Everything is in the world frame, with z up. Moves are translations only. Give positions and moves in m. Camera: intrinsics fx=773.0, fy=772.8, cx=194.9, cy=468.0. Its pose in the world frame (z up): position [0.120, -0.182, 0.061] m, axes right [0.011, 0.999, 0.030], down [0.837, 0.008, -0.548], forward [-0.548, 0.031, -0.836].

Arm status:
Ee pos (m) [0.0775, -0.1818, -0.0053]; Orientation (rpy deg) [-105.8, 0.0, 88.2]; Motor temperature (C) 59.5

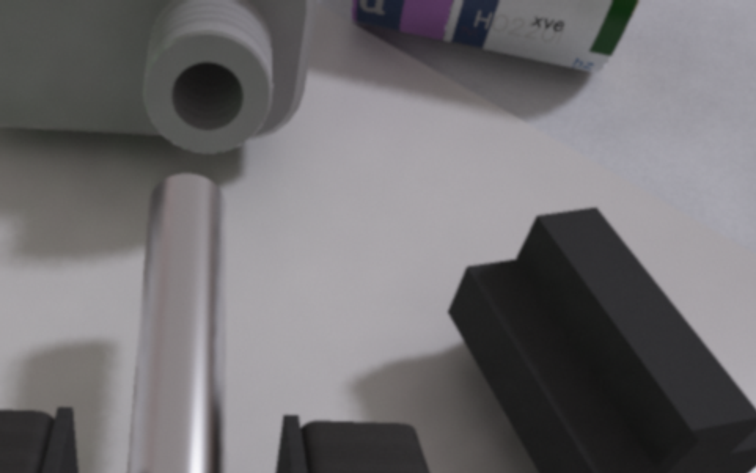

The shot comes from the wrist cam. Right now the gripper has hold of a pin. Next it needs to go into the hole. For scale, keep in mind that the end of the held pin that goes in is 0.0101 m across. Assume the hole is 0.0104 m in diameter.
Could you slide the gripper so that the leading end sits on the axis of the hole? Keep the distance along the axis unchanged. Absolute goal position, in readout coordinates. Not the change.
[0.0776, -0.1800, -0.0040]
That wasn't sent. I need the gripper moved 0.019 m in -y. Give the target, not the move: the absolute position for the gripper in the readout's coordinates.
[0.0775, -0.2008, -0.0053]
